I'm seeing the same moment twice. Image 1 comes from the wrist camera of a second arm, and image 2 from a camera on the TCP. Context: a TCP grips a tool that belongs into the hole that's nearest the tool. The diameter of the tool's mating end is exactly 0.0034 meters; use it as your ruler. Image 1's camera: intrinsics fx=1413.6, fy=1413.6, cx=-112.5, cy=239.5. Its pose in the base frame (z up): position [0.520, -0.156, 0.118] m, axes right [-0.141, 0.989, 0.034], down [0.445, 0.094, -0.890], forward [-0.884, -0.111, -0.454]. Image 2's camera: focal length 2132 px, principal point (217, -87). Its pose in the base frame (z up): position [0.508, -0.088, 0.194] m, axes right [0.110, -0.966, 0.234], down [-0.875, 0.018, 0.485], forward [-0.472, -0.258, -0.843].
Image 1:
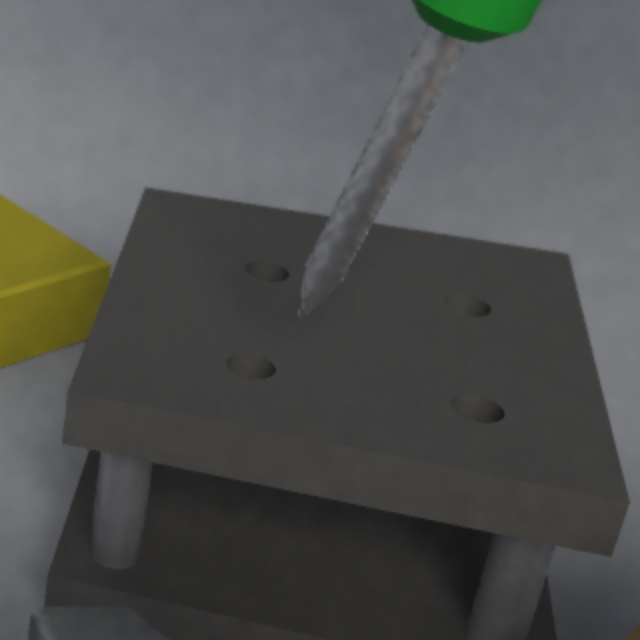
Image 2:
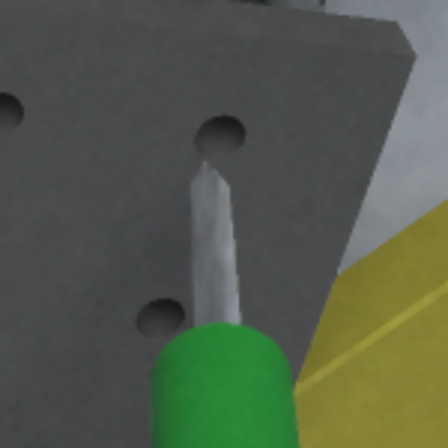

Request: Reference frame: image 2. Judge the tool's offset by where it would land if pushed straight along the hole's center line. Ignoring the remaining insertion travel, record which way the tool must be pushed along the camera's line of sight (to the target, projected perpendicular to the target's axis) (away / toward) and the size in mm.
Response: Away, 3 mm

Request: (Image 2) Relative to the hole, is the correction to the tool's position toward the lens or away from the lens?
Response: Away from the lens

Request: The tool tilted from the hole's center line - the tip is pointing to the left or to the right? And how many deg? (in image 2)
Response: Right, 8°

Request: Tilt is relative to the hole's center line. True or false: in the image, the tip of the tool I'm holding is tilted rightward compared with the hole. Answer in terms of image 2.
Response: True
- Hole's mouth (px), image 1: (250, 366)

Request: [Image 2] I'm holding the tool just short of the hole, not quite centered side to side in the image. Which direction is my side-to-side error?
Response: Leftward.
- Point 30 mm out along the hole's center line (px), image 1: (304, 60)
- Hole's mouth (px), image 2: (220, 137)
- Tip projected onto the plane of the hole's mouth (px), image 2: (188, 116)
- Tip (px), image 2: (207, 163)
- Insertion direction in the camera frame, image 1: [-0.03, 0.89, 0.45]
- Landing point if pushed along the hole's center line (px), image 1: (287, 383)

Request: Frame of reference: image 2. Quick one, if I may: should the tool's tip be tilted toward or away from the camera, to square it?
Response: Toward

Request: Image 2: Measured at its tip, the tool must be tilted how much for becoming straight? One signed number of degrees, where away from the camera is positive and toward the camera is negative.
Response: -12°
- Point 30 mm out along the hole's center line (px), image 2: (315, 368)
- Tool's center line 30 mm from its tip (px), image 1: (453, 22)
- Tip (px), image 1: (300, 317)
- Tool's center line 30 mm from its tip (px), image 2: (219, 368)

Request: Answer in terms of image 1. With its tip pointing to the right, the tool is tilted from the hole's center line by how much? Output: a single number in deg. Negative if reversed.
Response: -13
